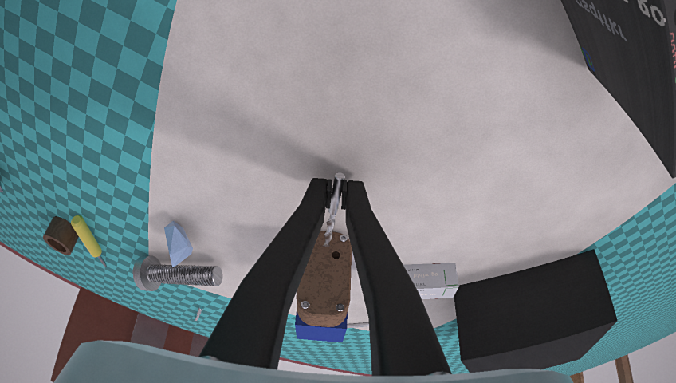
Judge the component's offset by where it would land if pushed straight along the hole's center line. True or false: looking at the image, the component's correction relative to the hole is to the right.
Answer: True
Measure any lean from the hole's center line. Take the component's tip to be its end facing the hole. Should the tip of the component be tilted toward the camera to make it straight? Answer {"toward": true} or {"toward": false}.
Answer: {"toward": false}
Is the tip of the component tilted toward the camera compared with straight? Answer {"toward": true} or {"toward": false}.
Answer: {"toward": true}
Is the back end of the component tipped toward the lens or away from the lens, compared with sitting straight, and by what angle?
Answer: Away from the lens, 2°
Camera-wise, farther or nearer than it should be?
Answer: Farther
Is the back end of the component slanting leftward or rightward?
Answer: It slants rightward.
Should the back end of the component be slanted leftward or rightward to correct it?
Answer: It should be slanted leftward.
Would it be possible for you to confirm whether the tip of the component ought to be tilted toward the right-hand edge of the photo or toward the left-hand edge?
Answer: It ought to be tilted toward the right-hand edge.
